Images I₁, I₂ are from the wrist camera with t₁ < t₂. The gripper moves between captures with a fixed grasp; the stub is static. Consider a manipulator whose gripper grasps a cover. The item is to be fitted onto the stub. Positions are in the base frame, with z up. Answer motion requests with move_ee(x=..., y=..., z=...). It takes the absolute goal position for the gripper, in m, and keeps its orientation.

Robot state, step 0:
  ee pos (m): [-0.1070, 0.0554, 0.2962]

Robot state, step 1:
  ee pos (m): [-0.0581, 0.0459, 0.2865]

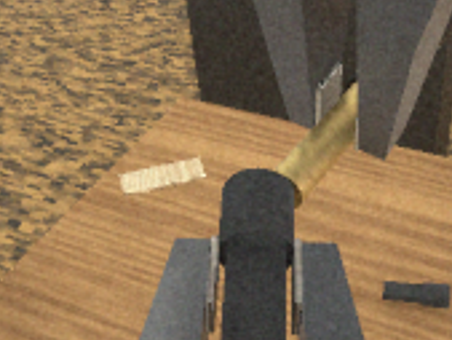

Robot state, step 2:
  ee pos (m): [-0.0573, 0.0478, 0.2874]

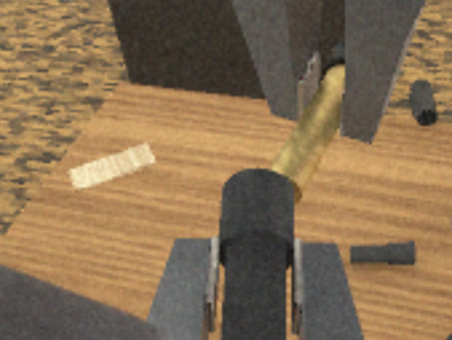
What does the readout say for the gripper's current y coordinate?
0.0478 m
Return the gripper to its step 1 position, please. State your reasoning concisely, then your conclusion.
Now at [-0.0573, 0.0478, 0.2874]
Move by [-0.0008, -0.0019, -0.0009]
x: -0.0573 - 0.0008 = -0.0581
y: 0.0478 - 0.0019 = 0.0459
z: 0.2874 - 0.0009 = 0.2865
=> move_ee(x=-0.0581, y=0.0459, z=0.2865)
